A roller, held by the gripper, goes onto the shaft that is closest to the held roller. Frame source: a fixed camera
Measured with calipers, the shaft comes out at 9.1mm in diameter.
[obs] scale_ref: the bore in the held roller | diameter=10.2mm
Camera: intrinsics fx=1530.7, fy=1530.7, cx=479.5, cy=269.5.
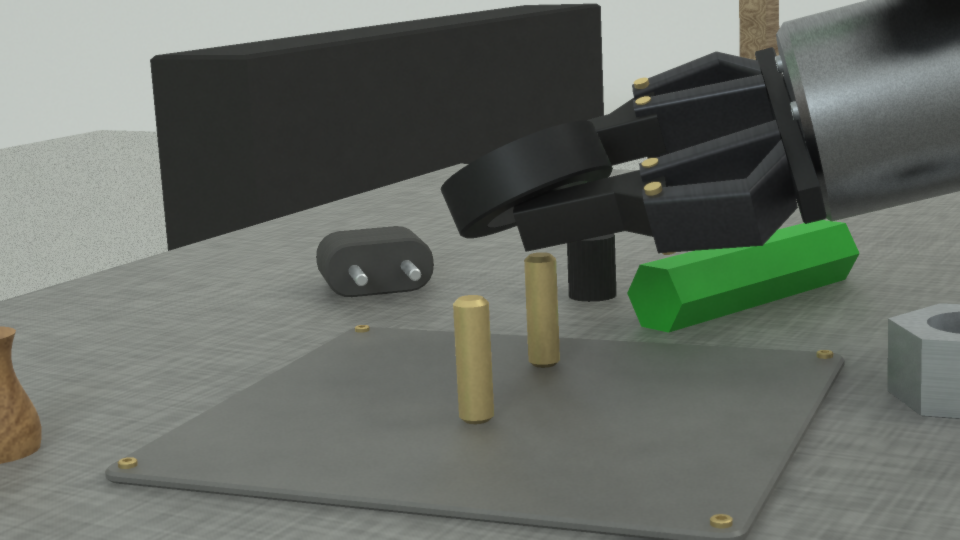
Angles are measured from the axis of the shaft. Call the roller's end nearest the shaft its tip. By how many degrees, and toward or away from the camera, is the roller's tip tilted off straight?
20 degrees, toward the camera.
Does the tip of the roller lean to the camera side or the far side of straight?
It leans to the camera side, by 20°.
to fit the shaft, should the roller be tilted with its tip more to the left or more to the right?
left
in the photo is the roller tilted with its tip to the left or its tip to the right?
right
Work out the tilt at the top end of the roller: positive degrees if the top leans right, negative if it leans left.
-21°
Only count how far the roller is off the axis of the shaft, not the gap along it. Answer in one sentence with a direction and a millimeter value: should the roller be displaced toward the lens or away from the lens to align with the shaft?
It should be displaced 3 mm away from the lens.
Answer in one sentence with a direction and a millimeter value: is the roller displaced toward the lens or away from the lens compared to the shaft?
It is displaced 3 mm toward the lens.
